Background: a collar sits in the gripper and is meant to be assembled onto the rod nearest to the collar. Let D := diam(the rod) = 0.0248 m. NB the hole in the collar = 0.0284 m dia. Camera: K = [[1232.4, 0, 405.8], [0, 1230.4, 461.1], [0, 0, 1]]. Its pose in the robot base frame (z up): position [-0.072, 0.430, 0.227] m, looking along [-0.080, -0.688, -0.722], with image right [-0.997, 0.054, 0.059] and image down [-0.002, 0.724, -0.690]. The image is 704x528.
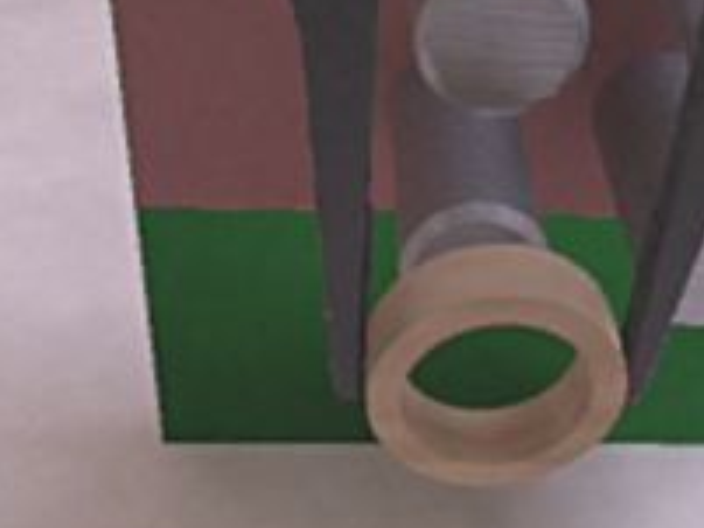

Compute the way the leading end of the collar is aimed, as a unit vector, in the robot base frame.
[0.00, -1.00, 0.00]
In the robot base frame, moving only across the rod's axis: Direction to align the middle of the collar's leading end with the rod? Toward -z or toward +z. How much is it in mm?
1.8 mm -z
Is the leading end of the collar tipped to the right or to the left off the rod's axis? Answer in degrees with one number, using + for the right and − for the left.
0.0
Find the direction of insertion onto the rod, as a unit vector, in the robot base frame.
[0.00, -1.00, 0.00]
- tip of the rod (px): (475, 273)
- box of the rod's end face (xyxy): [412, 221, 538, 321]
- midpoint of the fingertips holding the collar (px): (488, 392)
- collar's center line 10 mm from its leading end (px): (495, 389)
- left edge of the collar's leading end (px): (366, 363)
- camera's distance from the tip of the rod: 20.5 cm
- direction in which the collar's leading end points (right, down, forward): [-0.05, -0.72, 0.69]
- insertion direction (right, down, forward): [-0.05, -0.72, 0.69]
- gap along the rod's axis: 19.8 mm
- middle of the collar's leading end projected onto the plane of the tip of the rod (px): (476, 264)
